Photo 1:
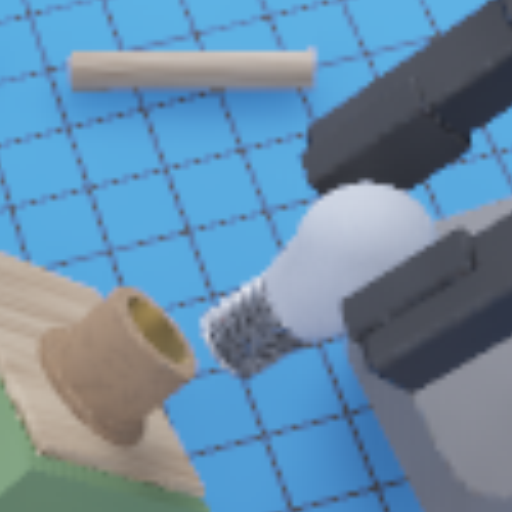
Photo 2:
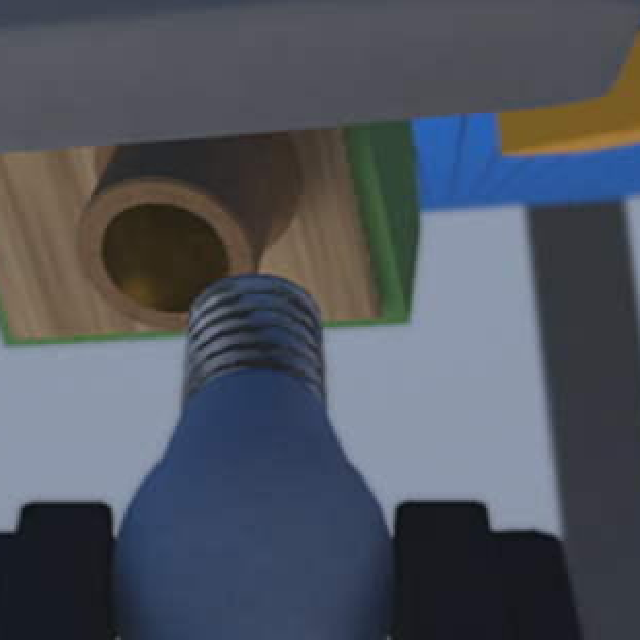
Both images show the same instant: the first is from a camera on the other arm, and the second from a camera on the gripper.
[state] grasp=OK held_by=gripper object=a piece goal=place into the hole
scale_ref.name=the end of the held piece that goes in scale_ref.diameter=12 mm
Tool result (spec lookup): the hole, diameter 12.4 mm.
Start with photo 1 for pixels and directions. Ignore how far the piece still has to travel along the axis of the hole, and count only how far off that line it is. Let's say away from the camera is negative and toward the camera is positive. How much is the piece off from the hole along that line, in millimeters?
+6 mm

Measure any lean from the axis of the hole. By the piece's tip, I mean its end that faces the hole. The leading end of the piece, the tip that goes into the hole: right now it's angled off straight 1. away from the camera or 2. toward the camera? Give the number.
1

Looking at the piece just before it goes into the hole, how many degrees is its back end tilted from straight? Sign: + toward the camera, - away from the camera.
+8.4°

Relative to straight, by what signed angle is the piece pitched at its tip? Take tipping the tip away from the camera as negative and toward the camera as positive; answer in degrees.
-8.4°

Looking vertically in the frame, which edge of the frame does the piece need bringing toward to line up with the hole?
The top edge

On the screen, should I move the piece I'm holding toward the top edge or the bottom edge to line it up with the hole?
top

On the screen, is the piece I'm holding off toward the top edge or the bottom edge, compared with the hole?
bottom

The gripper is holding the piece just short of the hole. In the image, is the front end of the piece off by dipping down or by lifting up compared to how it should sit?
up

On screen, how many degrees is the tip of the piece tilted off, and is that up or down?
6.6°, up
